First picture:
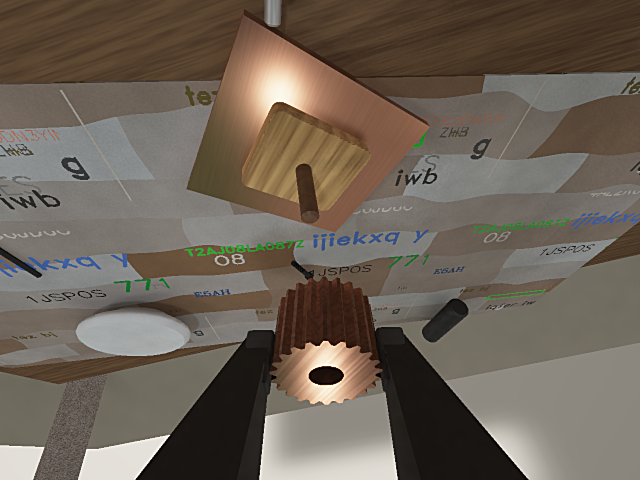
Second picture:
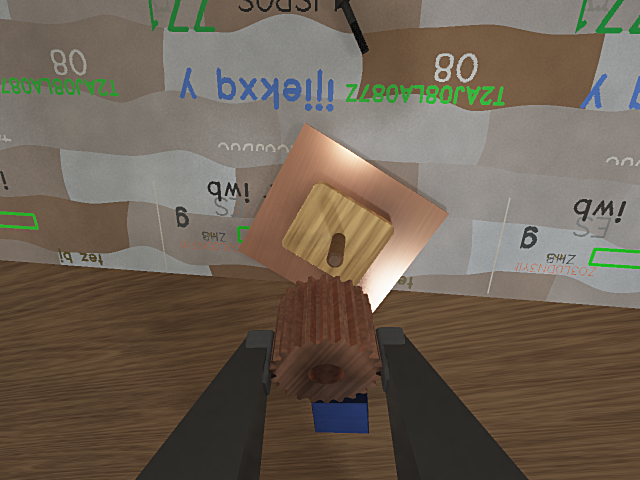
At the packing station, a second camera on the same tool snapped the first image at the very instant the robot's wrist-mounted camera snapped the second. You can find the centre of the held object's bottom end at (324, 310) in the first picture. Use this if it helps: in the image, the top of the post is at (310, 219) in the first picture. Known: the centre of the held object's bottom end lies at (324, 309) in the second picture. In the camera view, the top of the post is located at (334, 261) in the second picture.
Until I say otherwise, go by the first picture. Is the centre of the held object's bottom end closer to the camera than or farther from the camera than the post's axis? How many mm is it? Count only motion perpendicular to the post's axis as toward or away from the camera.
0.3 mm closer

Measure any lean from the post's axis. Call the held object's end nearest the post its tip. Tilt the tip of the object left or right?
Left

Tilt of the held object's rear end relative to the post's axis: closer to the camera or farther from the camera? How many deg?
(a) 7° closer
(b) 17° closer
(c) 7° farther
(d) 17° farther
b
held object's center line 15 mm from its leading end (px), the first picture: (325, 350)
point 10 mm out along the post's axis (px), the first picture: (313, 238)
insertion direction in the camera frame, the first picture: [-0.13, -0.79, 0.60]
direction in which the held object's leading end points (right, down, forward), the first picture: [-0.02, -0.58, 0.81]
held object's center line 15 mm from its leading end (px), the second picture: (325, 348)
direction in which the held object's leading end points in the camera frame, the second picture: [-0.02, -0.58, 0.81]
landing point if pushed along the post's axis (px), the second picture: (333, 261)
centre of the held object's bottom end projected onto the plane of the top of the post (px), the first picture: (311, 218)

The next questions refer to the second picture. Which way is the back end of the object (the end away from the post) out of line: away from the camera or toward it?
Away from the camera

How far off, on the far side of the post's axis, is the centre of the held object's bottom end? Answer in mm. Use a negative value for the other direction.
+0.4

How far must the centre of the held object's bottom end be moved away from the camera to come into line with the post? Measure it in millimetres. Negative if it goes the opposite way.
-0.4

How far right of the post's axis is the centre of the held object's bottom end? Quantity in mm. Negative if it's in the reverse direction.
-0.3
